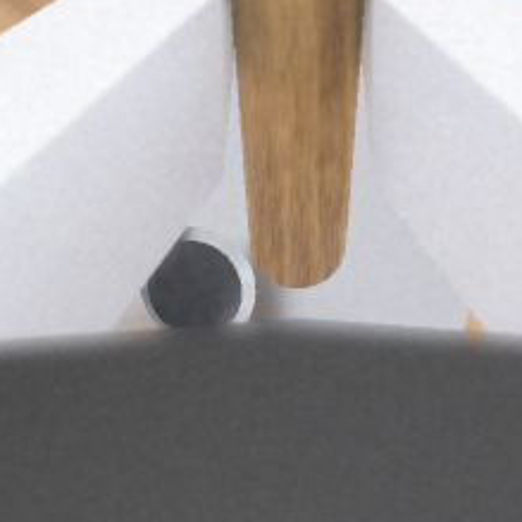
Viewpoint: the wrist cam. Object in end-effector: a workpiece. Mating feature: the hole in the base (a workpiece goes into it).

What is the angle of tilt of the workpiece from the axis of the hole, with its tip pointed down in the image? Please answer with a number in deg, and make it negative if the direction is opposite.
-3
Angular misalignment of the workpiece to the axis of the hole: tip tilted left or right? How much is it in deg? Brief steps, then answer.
Tip at x=297, y=240
50 mm back along its center line: x=297, y=56
If it were straight, that would be at x=464, y=46
The difference has a component of 158.7 px left
At about 9.51 px/mm, that's 158.7 / 9.51 = 16.7 mm
Its upper end leans asin(16.7 / 50) = 20° that way, so its tip points right
Final answer: 20 deg right
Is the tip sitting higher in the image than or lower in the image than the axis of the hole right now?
higher
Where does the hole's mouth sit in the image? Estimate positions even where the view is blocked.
x=198, y=284
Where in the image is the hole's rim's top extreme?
x=200, y=237
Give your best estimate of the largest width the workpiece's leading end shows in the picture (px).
97
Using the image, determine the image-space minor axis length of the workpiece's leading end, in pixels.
94
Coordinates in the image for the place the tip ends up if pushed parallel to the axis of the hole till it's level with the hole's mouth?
x=273, y=269
